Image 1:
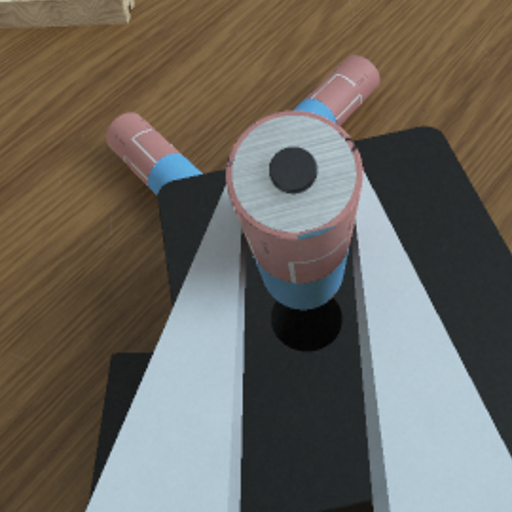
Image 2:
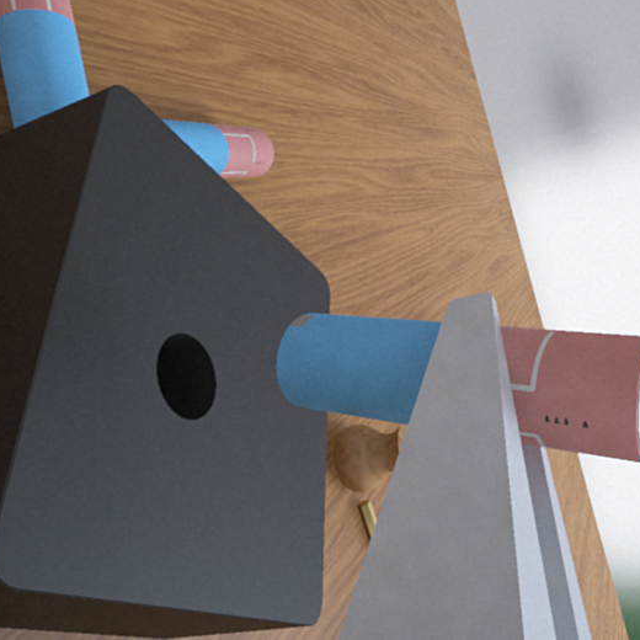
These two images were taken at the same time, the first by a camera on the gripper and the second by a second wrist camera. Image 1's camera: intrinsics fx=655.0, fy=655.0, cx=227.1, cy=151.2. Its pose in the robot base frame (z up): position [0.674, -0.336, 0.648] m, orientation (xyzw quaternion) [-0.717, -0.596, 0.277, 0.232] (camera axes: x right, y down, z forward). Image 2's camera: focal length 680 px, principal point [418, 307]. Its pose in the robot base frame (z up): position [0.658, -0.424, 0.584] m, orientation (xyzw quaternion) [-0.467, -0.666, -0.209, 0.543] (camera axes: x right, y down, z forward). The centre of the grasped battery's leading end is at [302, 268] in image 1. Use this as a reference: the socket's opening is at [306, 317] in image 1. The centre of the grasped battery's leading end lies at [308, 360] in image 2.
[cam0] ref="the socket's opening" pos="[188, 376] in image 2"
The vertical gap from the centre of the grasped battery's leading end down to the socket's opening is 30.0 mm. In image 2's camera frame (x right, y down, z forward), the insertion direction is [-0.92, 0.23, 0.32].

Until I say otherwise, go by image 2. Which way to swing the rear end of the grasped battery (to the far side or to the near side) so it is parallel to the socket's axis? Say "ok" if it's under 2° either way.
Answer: Far side
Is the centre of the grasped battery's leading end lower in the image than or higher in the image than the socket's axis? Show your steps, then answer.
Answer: Tip at [308, 360], socket at [188, 376]
Gap along the axis ≈ 30.0 mm
Pushed straight in, it lands at [183, 389]
Its miss has a component of 12.0 px toward the bottom of the picture
Scale that way ≈ 4.77 px/mm
Offset = 12.0 / 4.77 = 2.5 mm
Final answer: Lower
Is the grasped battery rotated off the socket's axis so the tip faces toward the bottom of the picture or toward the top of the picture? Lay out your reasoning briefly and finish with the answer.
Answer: Tip at [308, 360]
50 mm back along its center line: [554, 388]
If it were straight, that would be at [562, 299]
The difference has a component of 79.8 px toward the bottom of the picture
At about 6.17 px/mm, that's 79.8 / 6.17 = 12.9 mm
Its rear end leans asin(12.9 / 50) = 15° that way, so its tip points toward the top of the picture
Final answer: Up
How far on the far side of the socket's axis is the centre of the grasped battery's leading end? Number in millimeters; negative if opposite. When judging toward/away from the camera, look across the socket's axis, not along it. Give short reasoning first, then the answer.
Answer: Image 2: tip at [308, 360], socket at [188, 376]
Image 1: tip at [302, 268], socket at [306, 317]
Let g be the gap along the axis, d the offset away from image 2's camera, and s the offset downward in image 2
s ≈ 2.5 mm
In image 2 it looks 22.1 mm out along the axis: 0.78 g + 0.62 d - 0.01 s = 22.1
In image 1 it looks -0.1 mm across the axis (right is positive): 0.75 d + 0.66 s = -0.1
Solving: g = 30.2 mm, d = -2.3 mm
Final answer: -2.3
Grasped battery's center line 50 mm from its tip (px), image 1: [296, 204]
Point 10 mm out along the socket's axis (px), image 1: [304, 298]
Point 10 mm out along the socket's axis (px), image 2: [227, 366]
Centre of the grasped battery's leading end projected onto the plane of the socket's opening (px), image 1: [306, 330]
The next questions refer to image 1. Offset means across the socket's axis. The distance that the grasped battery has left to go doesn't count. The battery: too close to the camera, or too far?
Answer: Too close
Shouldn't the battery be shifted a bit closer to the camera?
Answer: No
